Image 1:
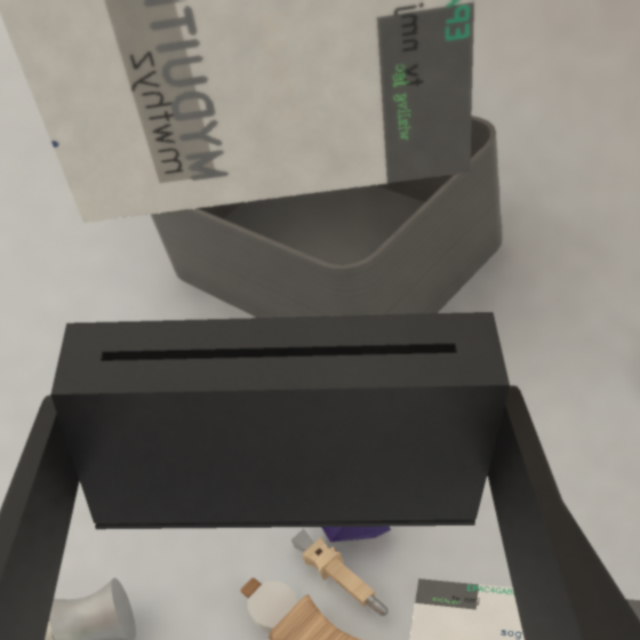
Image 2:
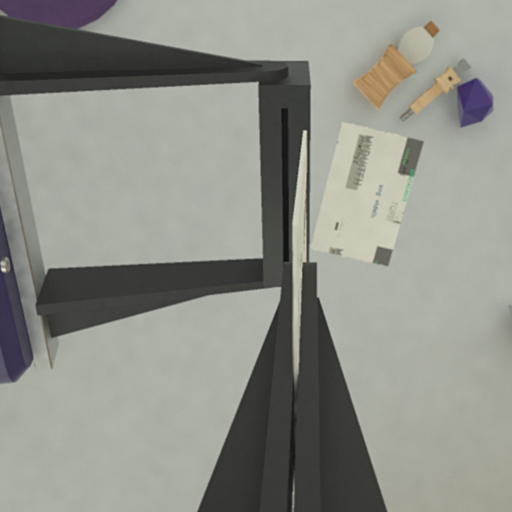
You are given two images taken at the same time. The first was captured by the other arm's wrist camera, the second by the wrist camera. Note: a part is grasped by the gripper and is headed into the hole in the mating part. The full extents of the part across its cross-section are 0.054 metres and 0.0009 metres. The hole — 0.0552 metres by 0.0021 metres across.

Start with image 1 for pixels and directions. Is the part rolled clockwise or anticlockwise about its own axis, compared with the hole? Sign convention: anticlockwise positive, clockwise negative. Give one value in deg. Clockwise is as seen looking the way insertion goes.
0
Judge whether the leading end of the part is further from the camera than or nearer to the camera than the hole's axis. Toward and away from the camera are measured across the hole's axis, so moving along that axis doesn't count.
further
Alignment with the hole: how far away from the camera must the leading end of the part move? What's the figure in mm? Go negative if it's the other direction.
-5.8
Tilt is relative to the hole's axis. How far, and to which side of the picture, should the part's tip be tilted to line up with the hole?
7° to the left
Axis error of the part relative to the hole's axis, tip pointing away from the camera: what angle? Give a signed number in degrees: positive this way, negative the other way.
2
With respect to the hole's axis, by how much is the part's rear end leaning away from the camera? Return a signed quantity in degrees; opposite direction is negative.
-2
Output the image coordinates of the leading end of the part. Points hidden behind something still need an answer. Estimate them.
(270, 197)
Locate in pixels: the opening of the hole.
(276, 352)
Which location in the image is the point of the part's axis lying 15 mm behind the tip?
(252, 101)
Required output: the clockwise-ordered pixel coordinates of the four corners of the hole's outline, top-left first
(103, 351), (453, 343), (455, 353), (102, 361)
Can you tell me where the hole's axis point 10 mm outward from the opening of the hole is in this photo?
(274, 304)
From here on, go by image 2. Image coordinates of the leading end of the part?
(304, 224)
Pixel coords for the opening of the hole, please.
(285, 193)
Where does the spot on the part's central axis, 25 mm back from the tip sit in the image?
(302, 254)
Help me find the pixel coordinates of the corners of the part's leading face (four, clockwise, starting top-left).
(303, 135), (306, 135), (305, 305), (302, 305)
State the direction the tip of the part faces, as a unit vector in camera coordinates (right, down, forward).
[0.04, -0.36, 0.93]
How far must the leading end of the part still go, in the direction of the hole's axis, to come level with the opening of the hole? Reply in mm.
24.7 mm
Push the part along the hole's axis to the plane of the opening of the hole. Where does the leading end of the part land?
(303, 193)
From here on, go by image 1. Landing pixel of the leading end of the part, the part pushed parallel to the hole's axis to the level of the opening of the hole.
(276, 326)
